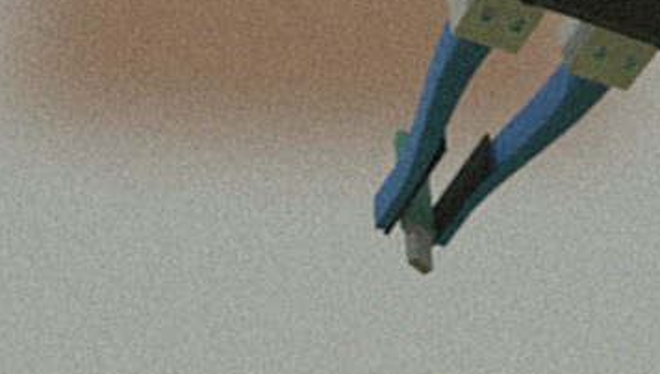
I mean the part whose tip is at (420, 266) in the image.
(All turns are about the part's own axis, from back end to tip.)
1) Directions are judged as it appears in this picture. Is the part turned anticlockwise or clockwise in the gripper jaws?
Clockwise
